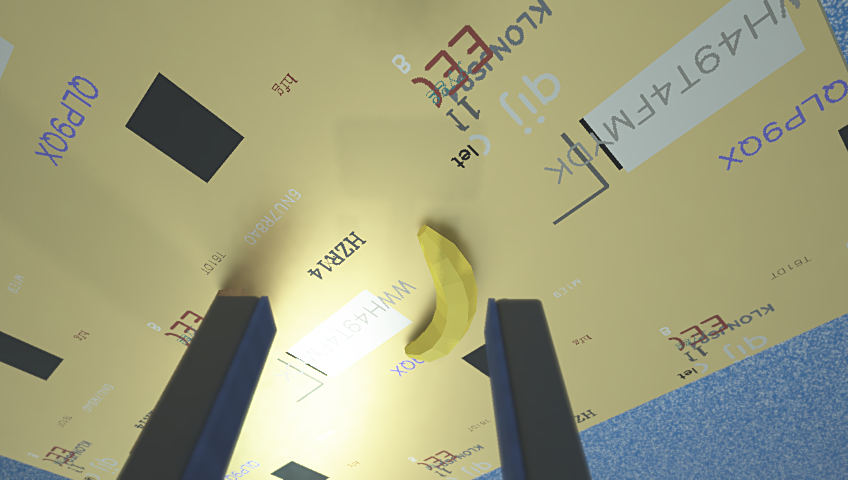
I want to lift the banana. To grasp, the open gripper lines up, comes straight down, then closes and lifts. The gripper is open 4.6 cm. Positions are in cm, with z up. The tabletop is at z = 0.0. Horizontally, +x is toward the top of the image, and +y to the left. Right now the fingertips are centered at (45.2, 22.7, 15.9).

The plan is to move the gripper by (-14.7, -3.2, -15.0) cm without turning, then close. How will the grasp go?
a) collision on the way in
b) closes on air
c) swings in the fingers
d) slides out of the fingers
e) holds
e

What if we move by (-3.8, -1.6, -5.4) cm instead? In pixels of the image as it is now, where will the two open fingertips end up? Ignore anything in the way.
(378, 277) and (505, 278)

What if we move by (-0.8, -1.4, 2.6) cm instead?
(320, 450) and (577, 454)

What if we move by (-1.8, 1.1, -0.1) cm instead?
(245, 360) and (434, 362)

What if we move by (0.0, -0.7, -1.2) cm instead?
(317, 275) and (510, 277)
